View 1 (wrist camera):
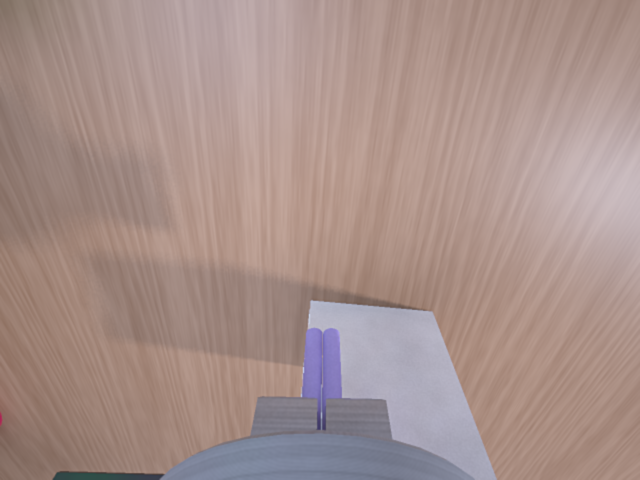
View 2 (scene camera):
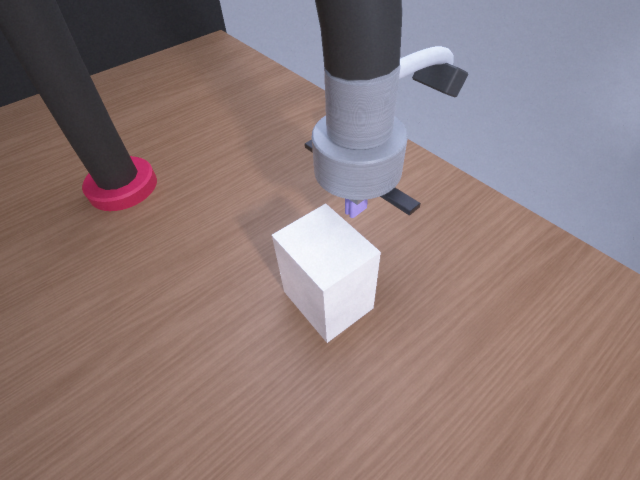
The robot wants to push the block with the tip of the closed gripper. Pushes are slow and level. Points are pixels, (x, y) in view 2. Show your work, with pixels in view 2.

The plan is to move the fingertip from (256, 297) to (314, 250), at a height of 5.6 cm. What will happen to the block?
Center of mass: (326, 274)
Looking along the push, its line passes 2.3 cm left of the center of mass.
Pushing on the left turns it clockwise.
Answer: It slides, and turns clockwise by about 25° (seen from above).
